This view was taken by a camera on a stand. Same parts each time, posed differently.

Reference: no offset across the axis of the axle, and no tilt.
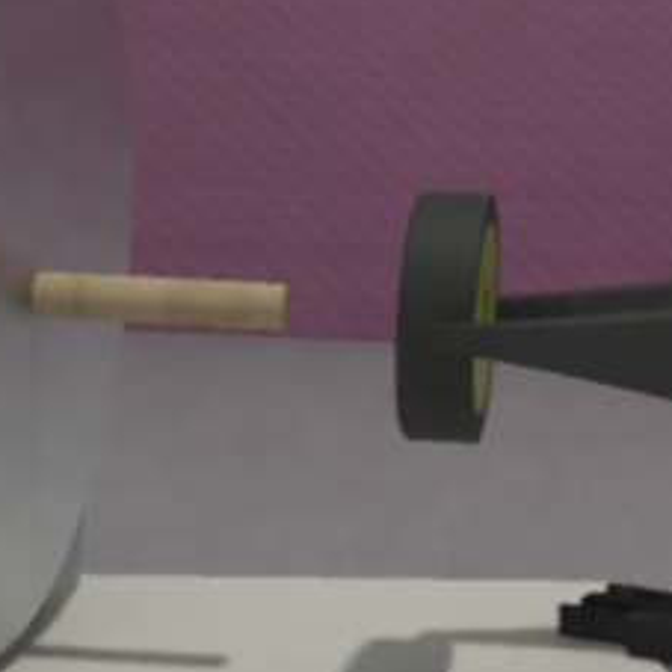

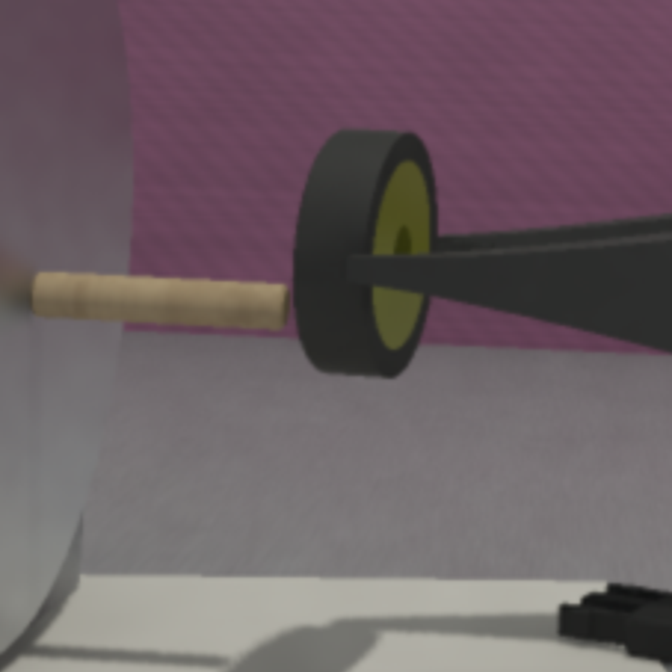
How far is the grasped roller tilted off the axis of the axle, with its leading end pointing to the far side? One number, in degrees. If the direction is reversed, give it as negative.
9

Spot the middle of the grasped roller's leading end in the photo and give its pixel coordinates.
(334, 249)

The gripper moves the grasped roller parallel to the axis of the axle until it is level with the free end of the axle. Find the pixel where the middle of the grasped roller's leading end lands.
(294, 247)

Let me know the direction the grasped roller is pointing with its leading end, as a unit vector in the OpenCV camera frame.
[-0.98, -0.04, 0.20]
